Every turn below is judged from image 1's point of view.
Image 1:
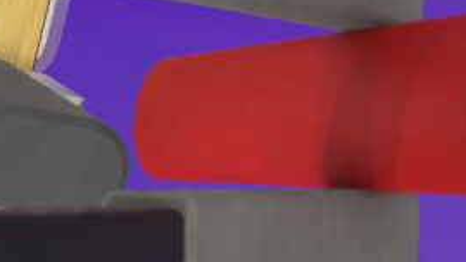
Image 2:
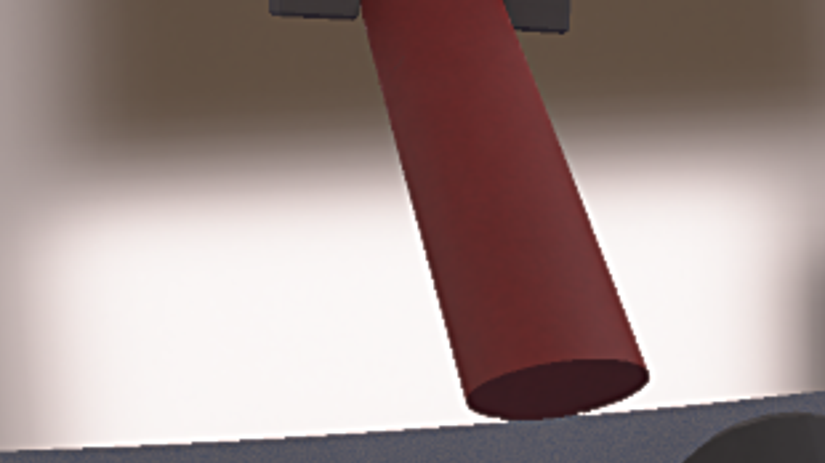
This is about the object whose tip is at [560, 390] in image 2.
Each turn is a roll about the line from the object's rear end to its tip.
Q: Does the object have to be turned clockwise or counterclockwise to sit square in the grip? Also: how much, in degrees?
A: 6° counterclockwise

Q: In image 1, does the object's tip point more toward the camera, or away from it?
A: Away
